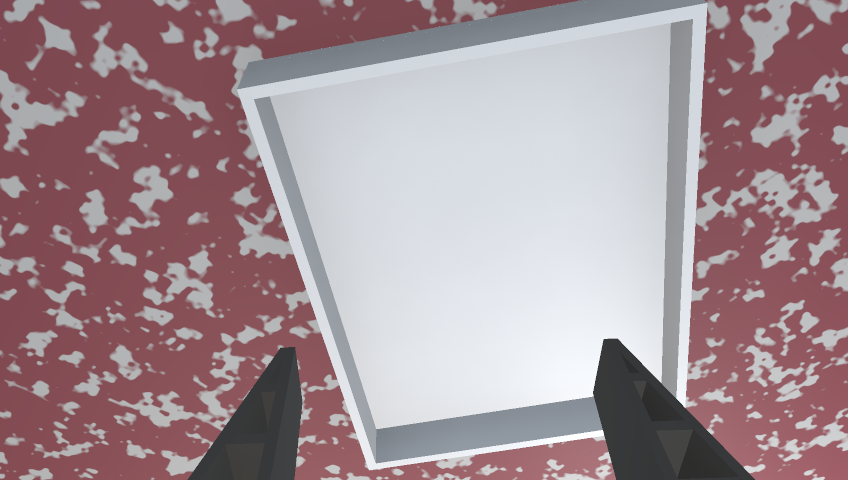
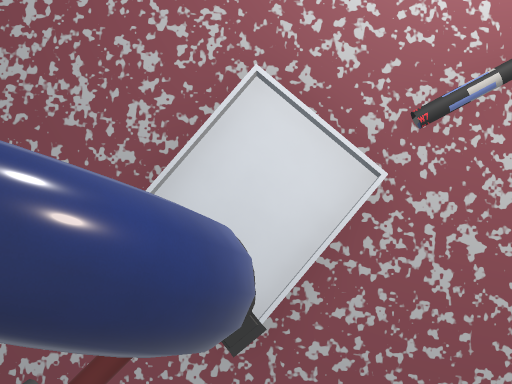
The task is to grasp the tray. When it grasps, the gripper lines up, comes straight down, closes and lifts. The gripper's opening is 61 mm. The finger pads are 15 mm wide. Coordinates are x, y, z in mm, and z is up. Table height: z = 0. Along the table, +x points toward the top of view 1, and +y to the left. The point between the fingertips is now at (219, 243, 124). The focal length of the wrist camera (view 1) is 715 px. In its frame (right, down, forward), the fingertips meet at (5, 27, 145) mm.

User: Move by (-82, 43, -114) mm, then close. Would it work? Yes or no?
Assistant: Yes

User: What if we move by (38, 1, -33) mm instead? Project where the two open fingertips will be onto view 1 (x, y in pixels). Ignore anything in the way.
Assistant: (290, 131) and (578, 126)

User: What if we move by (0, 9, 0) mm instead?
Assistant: (255, 376) and (556, 367)

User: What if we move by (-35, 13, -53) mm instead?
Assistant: (286, 330) and (495, 324)

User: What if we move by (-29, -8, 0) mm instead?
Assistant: (347, 465) and (615, 456)

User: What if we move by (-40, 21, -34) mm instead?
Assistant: (250, 391) and (473, 384)

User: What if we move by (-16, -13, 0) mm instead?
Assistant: (364, 426) and (644, 418)

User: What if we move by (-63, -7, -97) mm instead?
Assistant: (361, 304) and (528, 300)

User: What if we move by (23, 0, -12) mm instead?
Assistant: (293, 246) and (599, 239)
